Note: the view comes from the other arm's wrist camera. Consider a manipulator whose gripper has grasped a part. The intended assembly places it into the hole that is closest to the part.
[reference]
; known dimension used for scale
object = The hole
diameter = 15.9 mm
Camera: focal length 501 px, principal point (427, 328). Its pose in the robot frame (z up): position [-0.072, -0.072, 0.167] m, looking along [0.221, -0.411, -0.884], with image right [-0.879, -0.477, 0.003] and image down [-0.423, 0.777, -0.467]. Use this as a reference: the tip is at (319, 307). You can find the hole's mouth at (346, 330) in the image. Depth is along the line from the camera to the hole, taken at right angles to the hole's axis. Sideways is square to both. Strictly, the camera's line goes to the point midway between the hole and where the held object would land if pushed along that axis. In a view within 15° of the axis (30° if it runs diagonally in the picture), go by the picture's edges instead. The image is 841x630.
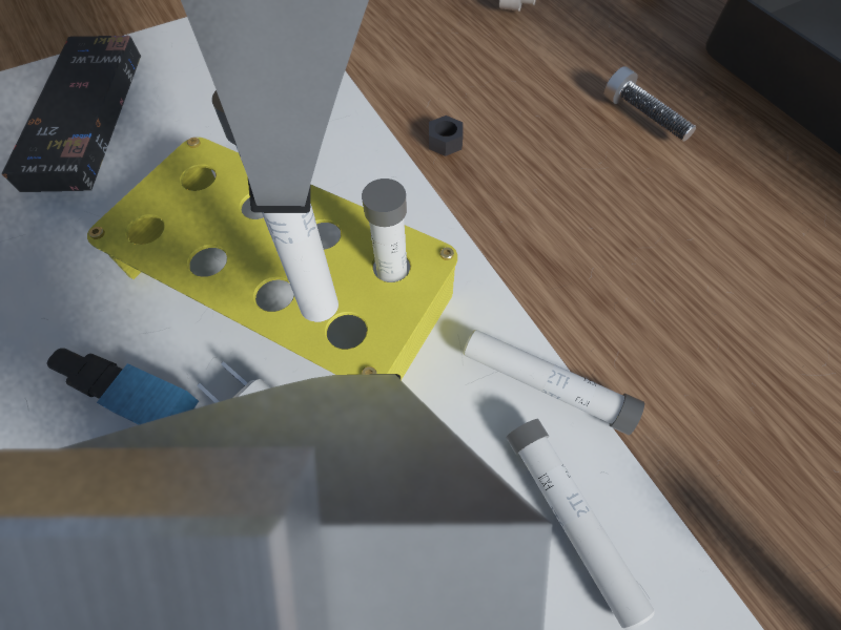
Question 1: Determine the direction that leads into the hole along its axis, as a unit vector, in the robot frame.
[0.00, 0.00, -1.00]

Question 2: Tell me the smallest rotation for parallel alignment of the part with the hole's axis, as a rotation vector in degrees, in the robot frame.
[-5, -4, 0]

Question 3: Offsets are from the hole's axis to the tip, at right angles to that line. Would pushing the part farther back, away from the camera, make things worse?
No

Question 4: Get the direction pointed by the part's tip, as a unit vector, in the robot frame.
[-0.08, 0.09, -0.99]

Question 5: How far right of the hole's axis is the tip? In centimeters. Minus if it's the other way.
-0.64

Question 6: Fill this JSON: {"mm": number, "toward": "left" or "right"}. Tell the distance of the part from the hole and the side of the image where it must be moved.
{"mm": 6.4, "toward": "right"}

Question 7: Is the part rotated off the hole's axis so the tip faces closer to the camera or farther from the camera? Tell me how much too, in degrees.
7° closer

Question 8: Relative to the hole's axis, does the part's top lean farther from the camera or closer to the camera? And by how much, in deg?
7° farther

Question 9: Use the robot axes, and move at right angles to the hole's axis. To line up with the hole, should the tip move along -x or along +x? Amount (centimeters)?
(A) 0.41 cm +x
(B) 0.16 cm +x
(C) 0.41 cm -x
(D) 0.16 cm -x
D
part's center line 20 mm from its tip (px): (306, 268)
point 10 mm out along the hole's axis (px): (342, 317)
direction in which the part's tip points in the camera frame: [0.02, 0.57, 0.82]
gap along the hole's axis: 2.68 cm
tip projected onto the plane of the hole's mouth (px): (332, 342)
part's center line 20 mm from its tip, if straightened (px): (307, 274)
